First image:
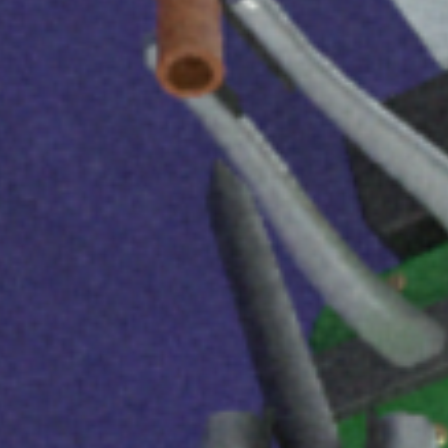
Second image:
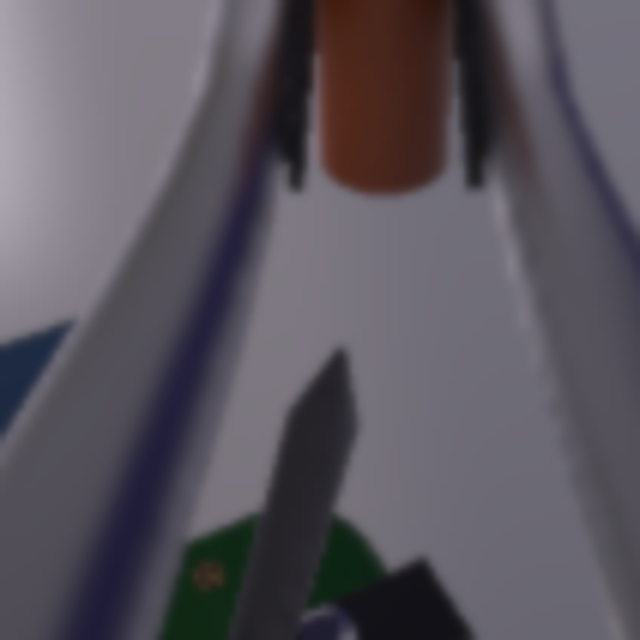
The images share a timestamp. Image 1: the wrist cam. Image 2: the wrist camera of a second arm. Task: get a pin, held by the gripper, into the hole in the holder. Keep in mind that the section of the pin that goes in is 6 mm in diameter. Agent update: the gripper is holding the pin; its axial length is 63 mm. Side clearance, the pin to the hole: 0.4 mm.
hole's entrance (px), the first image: (189, 74)
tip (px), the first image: (216, 161)
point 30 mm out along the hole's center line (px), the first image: (194, 224)
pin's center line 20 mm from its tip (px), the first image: (247, 259)
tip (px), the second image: (341, 349)
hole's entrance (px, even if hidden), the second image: (384, 159)
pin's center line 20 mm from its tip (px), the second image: (301, 497)
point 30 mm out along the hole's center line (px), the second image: (383, 428)
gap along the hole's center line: 19.8 mm
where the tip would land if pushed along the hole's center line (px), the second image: (339, 164)
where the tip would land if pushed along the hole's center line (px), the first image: (211, 67)
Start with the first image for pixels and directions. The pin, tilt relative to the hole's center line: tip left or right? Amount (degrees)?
8 degrees left
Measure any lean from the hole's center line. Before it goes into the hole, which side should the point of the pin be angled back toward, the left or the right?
It should be angled back toward the right.
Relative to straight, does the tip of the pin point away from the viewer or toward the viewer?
away
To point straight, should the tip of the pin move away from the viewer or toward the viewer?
toward
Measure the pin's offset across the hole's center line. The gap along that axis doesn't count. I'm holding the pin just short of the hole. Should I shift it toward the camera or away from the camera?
I should shift it away from the camera.
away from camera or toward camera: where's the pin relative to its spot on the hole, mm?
toward camera, 1.1 mm
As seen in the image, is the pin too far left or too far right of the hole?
Too far right
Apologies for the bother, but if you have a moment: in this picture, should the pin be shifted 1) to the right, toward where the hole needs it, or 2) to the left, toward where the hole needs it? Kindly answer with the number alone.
2
